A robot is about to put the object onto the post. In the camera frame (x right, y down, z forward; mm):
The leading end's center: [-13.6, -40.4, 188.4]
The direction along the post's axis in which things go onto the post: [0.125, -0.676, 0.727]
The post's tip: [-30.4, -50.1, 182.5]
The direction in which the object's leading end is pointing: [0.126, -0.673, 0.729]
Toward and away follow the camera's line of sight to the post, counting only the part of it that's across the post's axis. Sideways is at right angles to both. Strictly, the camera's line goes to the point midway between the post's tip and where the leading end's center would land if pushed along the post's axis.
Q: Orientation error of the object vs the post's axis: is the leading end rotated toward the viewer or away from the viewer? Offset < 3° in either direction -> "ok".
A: ok

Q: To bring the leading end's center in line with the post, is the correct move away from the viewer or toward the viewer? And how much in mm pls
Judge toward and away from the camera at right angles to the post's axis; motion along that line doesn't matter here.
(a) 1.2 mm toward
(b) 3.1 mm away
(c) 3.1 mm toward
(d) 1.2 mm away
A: c

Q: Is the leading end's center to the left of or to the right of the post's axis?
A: right
